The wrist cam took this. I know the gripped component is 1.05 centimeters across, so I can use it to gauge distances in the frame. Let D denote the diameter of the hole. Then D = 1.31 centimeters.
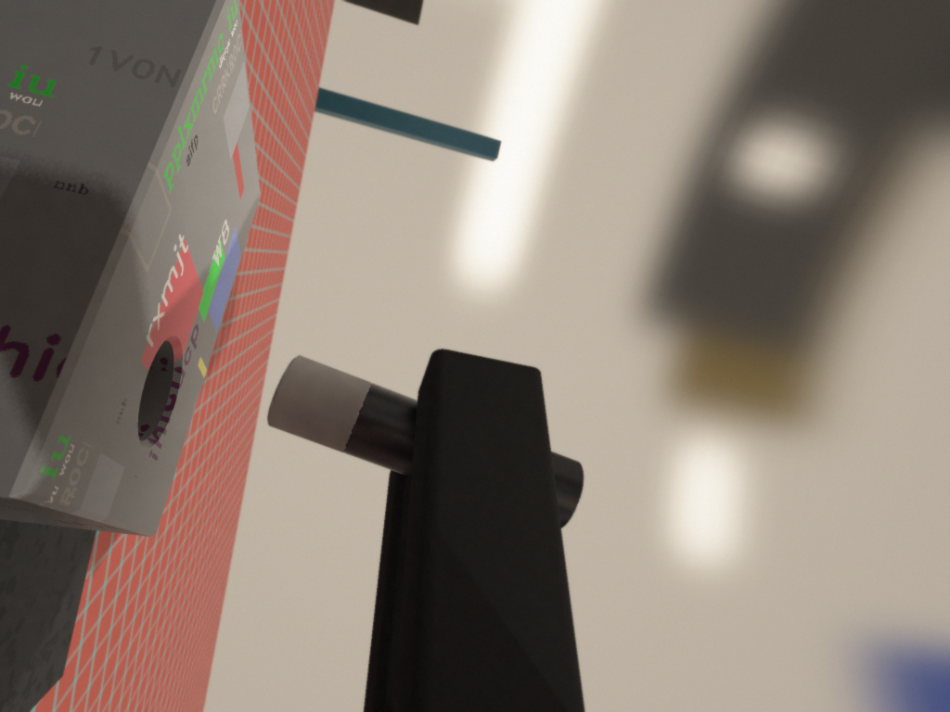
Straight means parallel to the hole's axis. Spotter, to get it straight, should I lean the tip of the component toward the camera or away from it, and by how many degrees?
Toward the camera, 3.5°

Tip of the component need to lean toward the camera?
Yes

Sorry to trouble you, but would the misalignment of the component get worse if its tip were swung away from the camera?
Yes

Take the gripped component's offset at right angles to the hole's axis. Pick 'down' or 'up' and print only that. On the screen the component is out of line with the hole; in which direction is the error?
up

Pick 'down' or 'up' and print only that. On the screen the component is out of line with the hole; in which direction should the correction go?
down

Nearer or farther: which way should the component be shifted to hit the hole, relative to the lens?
Nearer

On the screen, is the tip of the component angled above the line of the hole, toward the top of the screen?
Yes

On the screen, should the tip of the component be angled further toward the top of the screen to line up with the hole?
No
